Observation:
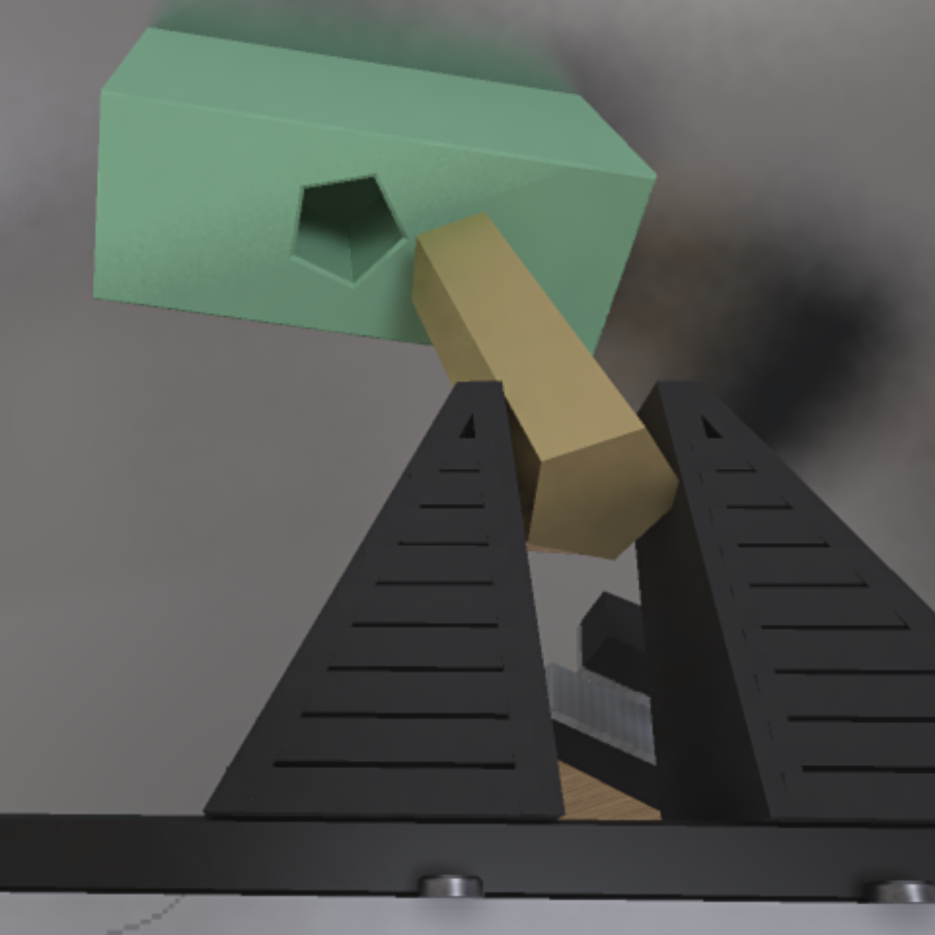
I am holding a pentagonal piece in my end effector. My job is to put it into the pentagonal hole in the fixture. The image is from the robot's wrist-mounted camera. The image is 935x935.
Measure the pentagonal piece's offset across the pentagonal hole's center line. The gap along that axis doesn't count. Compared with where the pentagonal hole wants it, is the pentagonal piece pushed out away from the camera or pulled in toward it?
Pushed out
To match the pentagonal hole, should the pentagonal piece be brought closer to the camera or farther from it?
Closer
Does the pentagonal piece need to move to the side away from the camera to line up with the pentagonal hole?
No
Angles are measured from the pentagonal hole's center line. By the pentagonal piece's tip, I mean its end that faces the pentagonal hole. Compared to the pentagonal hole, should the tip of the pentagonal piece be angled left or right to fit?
Right.
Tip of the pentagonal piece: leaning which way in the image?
Left
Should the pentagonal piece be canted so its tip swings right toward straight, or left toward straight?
Right
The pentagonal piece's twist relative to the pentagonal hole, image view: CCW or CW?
CCW
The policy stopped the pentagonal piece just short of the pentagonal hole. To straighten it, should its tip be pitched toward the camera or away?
Its tip should be pitched away from the camera.
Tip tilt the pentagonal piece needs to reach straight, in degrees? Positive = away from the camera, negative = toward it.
+3.0°
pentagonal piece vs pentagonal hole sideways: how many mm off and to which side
15 mm, right
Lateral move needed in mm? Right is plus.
-15 mm
